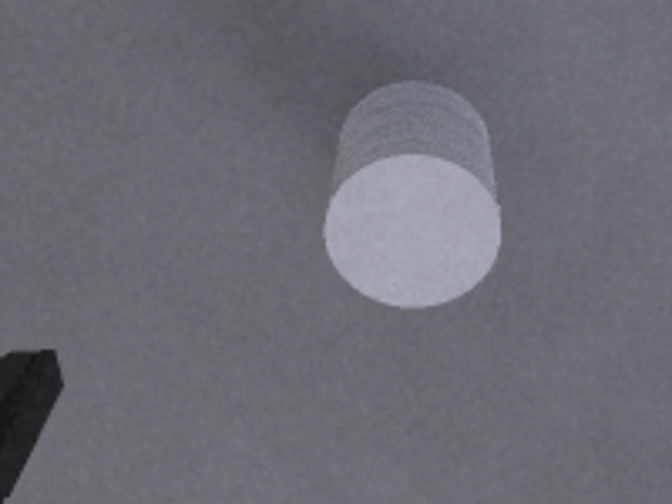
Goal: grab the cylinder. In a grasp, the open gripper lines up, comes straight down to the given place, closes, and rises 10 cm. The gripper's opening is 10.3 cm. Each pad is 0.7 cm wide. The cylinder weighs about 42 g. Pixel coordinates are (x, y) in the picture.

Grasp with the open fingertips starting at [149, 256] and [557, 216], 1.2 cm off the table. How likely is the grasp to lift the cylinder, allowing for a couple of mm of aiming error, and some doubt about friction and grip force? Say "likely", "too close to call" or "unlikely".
too close to call
